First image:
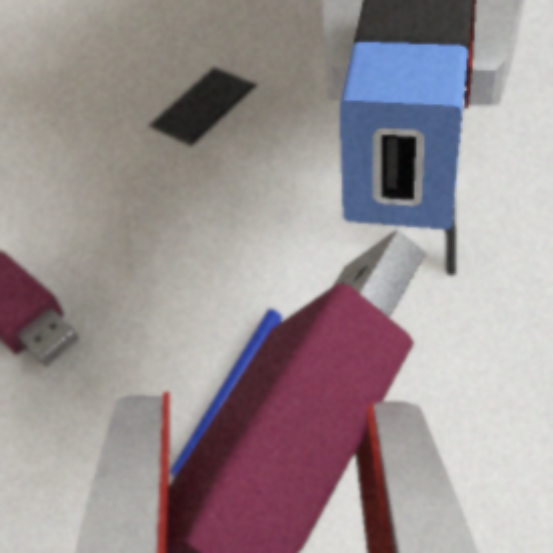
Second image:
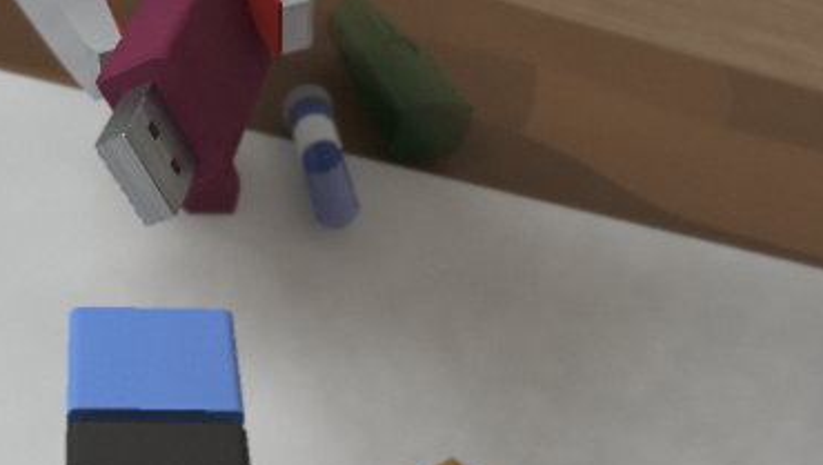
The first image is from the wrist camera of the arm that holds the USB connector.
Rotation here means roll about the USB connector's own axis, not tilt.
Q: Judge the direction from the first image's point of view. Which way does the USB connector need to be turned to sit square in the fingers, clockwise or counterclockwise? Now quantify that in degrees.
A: counterclockwise, 24 deg
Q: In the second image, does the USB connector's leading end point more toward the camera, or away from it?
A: toward
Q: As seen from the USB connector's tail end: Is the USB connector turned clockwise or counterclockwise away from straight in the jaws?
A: clockwise
